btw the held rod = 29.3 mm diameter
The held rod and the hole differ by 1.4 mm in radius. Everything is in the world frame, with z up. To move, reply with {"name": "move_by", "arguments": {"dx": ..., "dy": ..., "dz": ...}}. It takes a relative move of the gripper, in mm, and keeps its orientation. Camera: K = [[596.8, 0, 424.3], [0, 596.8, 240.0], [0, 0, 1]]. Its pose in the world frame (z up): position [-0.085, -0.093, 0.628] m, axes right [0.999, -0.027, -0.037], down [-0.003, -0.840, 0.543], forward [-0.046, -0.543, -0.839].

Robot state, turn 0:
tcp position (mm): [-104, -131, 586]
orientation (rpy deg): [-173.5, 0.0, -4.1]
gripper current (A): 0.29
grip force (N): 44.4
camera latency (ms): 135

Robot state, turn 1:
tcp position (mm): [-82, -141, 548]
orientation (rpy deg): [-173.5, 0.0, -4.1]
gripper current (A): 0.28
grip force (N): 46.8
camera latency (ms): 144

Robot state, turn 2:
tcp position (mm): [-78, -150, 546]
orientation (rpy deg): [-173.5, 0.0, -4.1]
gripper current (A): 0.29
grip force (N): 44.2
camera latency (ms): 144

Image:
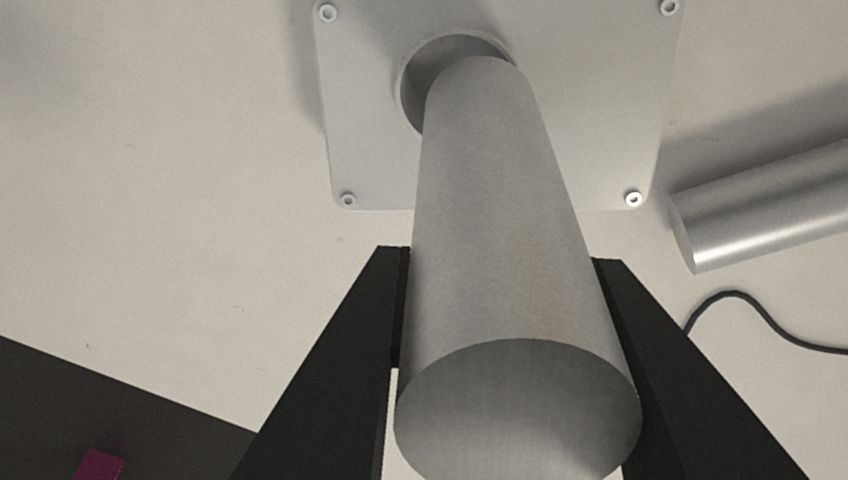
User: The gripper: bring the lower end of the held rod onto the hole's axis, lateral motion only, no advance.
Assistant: {"name": "move_by", "arguments": {"dx": -6, "dy": 2, "dz": 0}}
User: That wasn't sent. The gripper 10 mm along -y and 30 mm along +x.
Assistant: {"name": "move_by", "arguments": {"dx": 30, "dy": -10, "dz": 0}}
